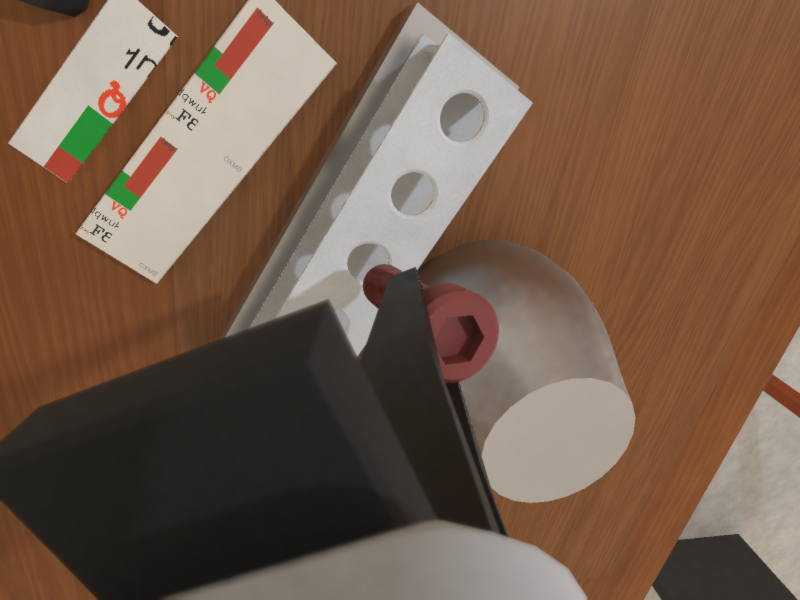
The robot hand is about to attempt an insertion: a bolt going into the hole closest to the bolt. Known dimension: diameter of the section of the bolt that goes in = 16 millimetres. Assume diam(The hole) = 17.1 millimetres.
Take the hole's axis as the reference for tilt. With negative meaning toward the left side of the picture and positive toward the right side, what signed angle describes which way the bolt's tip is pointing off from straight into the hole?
-12°
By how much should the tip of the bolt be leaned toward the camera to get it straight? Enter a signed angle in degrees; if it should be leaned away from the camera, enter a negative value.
9°
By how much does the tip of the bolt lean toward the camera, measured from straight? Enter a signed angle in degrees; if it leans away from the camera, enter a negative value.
-9°
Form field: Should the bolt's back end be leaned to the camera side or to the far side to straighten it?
The back end should be leaned 9° to the far side.
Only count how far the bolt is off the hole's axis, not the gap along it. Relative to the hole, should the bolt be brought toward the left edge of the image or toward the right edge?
It should be brought toward the left edge.
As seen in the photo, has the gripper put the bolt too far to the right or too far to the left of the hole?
It has put it too far to the right.
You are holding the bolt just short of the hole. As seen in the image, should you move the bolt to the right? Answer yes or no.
No
